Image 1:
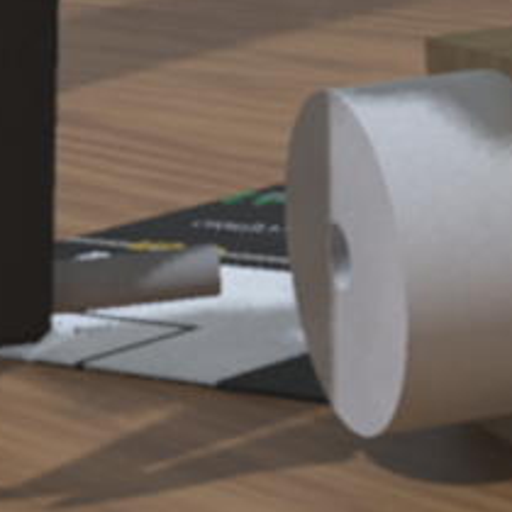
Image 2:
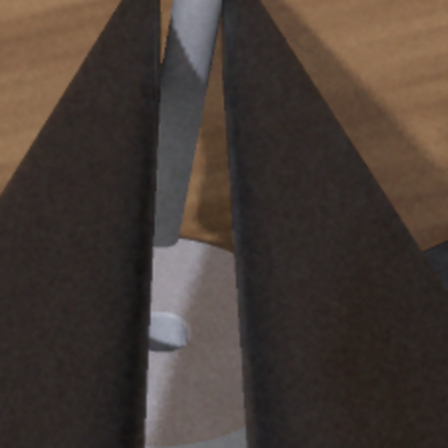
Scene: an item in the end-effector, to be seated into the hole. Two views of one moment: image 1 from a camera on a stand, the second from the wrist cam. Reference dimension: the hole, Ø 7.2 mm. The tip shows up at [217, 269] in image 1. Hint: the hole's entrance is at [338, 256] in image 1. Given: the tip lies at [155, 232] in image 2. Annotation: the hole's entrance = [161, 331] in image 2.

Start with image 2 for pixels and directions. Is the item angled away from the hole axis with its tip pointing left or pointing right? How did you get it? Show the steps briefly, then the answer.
Tip at [155, 232]
30 mm back along its center line: [194, 23]
If it were straight, that would be at [151, 19]
The difference has a component of 42.3 px right
At about 7.93 px/mm, that's 42.3 / 7.93 = 5.3 mm
Its rear end leans asin(5.3 / 30) = 10° that way, so its tip points left
Final answer: left
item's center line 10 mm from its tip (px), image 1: [132, 279]
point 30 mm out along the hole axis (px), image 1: [94, 291]
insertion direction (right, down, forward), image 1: [0.95, -0.14, 0.28]
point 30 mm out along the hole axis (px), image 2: [158, 127]
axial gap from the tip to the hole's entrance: 15.1 mm
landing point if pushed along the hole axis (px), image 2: [157, 334]
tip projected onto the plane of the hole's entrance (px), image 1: [339, 252]
